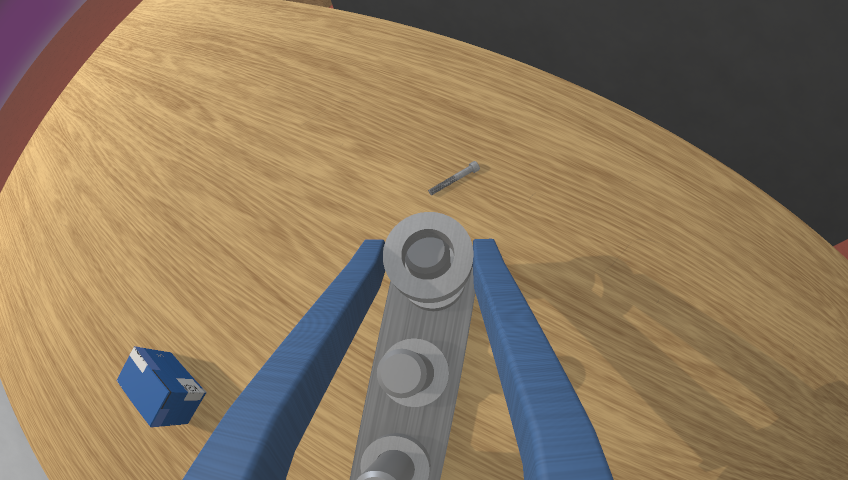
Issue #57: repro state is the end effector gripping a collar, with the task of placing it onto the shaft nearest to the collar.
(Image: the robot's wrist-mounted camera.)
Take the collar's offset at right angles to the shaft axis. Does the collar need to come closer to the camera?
No.

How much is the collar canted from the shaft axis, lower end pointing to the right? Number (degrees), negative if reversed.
0

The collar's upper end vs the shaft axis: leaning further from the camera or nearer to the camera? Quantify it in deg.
0°

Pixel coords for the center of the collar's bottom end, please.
(429, 260)

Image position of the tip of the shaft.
(425, 249)

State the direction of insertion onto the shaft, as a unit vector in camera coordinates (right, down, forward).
[0.09, 0.33, 0.94]

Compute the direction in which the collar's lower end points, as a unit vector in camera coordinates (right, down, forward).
[0.09, 0.33, 0.94]

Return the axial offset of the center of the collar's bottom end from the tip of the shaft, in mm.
0.2 mm

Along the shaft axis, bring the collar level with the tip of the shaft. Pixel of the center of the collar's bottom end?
(429, 261)

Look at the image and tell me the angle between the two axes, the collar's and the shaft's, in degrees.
0°
